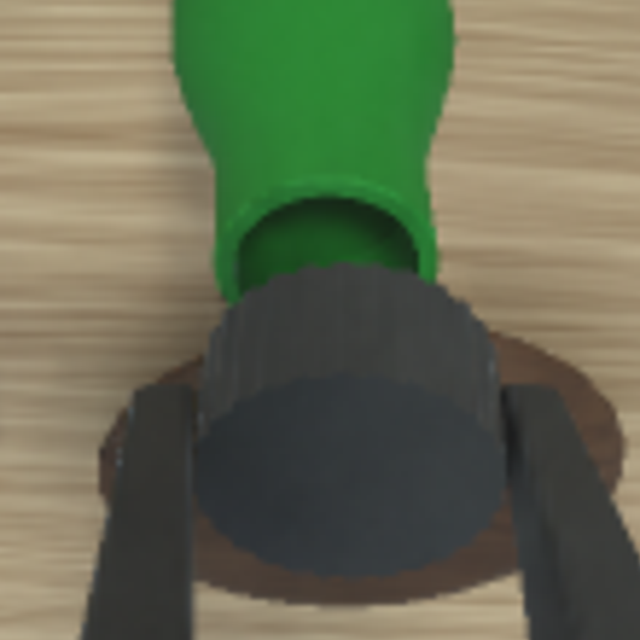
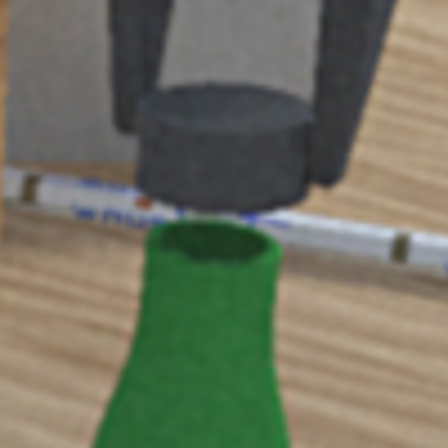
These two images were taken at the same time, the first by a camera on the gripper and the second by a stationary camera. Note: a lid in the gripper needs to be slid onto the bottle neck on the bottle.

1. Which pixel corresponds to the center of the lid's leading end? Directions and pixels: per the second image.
[222, 189]
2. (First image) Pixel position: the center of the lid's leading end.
[350, 374]
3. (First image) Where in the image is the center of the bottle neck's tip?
[326, 268]
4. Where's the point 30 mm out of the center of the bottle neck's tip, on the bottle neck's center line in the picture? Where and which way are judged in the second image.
[230, 67]
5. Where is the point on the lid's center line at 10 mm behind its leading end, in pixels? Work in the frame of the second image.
[225, 130]
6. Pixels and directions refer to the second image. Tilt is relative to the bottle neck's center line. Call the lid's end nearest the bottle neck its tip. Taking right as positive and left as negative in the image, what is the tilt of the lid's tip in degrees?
3°
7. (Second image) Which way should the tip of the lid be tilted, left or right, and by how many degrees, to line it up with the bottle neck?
Left, 3 degrees
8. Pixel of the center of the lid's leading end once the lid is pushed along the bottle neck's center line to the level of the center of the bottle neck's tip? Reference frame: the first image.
[346, 299]
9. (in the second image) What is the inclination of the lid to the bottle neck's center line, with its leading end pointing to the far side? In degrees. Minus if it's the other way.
-1
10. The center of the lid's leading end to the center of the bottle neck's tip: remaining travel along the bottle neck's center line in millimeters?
10.7 mm
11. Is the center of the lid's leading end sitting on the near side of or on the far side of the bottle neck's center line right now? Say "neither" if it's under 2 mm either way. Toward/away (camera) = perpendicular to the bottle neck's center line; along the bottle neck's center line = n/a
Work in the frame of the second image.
Near side
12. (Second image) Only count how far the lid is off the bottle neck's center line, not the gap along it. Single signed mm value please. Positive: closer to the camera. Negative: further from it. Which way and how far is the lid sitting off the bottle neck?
4.7
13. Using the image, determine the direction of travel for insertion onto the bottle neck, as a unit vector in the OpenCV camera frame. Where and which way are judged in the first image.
[0.04, -0.74, 0.67]
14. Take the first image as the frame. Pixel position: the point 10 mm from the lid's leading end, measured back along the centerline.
[348, 452]
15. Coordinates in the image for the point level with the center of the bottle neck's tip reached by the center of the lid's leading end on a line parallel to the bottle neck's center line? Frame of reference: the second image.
[216, 250]
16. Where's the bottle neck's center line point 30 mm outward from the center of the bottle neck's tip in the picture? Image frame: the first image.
[337, 503]
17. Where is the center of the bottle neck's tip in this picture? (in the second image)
[213, 240]
